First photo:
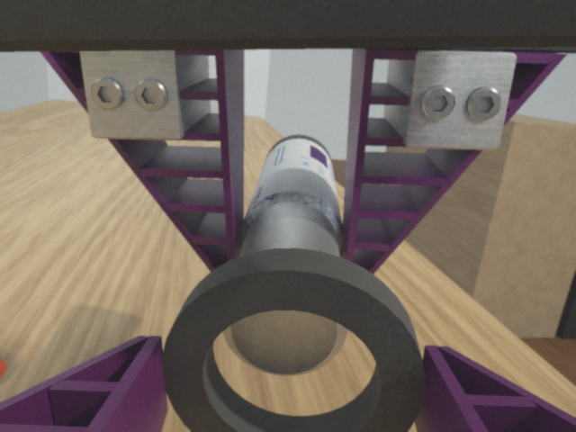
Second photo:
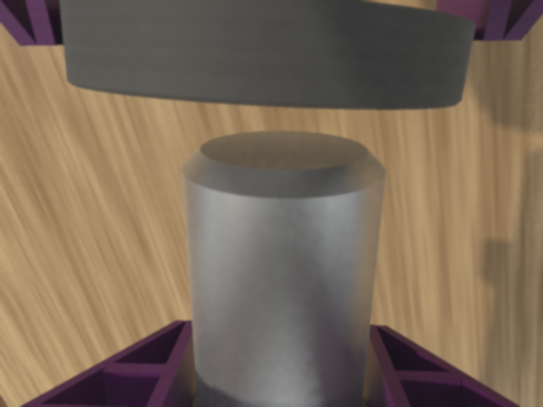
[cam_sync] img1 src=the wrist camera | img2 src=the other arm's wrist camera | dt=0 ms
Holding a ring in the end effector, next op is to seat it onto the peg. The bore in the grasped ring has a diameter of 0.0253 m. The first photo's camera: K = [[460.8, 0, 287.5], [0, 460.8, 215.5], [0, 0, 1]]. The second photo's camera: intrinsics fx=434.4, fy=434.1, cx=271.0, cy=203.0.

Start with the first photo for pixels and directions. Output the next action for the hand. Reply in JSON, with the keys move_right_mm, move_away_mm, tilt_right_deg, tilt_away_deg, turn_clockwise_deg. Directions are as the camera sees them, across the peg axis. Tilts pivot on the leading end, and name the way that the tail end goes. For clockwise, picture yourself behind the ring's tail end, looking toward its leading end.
{"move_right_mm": -1.9, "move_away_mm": 0.1, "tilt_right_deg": 2, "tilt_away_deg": -3, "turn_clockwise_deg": 0}
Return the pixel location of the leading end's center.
[293, 354]
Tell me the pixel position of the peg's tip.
[283, 331]
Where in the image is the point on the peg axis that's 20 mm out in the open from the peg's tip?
[275, 424]
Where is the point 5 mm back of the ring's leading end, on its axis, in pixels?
[291, 377]
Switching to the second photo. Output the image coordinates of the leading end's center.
[266, 89]
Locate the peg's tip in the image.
[283, 146]
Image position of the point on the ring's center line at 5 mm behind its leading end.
[268, 37]
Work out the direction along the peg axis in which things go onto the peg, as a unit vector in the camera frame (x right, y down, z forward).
[-0.01, 0.94, 0.35]
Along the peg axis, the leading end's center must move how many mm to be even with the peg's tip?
6.0 mm
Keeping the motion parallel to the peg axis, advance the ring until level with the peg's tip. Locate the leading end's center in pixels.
[266, 146]
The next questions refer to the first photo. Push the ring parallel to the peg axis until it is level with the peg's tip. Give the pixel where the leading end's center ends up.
[295, 331]
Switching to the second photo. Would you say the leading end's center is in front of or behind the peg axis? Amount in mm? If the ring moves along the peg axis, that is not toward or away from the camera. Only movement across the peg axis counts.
0.1 mm behind
